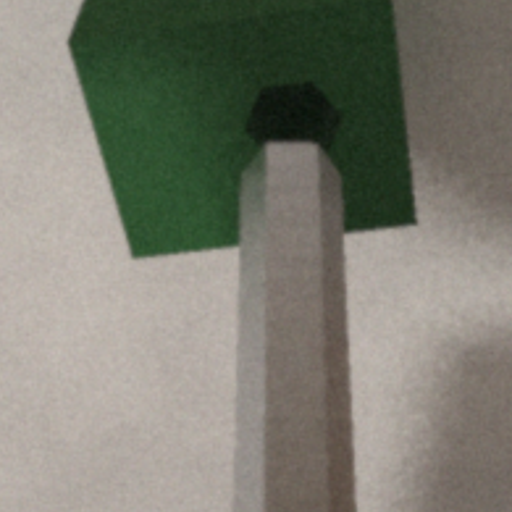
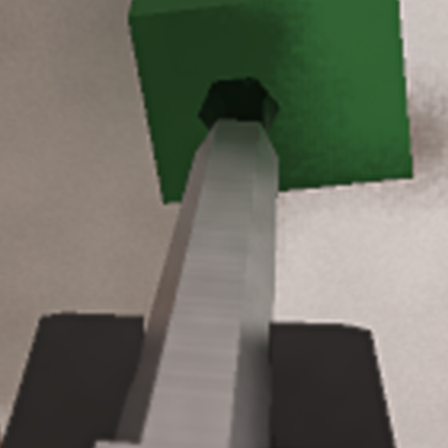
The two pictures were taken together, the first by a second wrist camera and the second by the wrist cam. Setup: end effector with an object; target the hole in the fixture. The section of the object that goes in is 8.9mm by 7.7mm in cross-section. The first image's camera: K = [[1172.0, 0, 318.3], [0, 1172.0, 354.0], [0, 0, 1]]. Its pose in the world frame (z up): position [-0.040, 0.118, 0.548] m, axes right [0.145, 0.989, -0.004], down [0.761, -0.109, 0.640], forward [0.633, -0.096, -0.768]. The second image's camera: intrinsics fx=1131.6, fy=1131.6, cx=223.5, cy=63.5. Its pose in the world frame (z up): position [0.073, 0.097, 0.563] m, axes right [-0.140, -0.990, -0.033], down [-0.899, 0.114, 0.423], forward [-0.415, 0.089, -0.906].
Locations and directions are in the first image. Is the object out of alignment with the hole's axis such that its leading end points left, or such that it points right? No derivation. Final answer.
Left

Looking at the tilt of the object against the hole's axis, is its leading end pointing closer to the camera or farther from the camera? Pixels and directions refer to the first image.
Closer

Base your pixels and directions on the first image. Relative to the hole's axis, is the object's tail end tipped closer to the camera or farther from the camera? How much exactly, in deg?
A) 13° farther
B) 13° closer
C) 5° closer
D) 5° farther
A

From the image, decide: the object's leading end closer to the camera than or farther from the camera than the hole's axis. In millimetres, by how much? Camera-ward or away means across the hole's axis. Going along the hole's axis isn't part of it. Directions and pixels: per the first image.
Closer, 0.3 mm

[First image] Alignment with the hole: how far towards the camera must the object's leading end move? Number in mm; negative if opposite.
-0.3

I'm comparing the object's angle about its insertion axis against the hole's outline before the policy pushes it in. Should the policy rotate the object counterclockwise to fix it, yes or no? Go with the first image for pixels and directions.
Yes.

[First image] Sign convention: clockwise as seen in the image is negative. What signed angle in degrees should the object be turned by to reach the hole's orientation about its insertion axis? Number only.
11
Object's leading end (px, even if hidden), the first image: (291, 171)
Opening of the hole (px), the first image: (293, 124)
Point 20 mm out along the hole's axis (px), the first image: (288, 242)
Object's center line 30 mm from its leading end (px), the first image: (294, 457)
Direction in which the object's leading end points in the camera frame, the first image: [-0.02, -0.80, 0.60]
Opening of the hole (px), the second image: (238, 111)
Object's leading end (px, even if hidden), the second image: (237, 154)
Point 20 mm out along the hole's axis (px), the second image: (234, 205)
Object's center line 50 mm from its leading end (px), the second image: (202, 378)
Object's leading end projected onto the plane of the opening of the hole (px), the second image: (239, 114)
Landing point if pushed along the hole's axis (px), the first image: (293, 120)

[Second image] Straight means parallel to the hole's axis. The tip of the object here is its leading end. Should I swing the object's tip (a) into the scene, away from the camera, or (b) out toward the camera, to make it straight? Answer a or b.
b

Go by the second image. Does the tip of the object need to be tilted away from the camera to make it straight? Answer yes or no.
no
